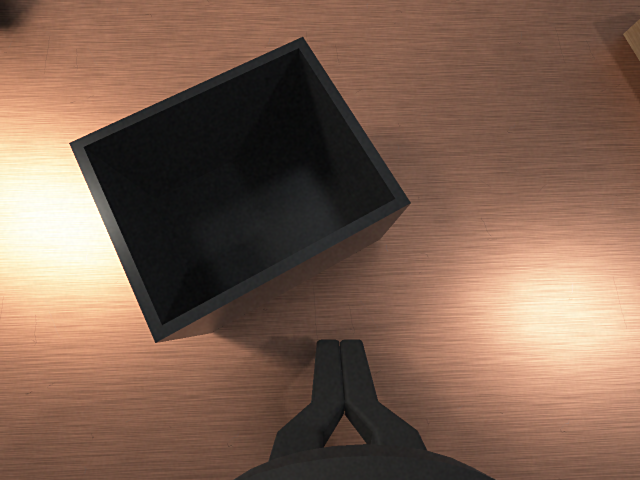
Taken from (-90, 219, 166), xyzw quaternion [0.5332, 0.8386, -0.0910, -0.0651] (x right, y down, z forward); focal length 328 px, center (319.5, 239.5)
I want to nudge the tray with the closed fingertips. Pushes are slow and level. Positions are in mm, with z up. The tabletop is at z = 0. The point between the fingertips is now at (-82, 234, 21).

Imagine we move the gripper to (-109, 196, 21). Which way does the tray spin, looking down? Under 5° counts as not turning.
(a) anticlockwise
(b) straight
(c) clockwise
b

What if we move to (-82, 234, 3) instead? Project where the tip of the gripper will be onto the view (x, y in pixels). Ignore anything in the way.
(336, 344)

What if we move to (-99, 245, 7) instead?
(374, 321)

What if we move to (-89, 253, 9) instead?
(381, 347)

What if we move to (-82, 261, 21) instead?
(397, 376)

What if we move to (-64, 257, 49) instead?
(386, 440)
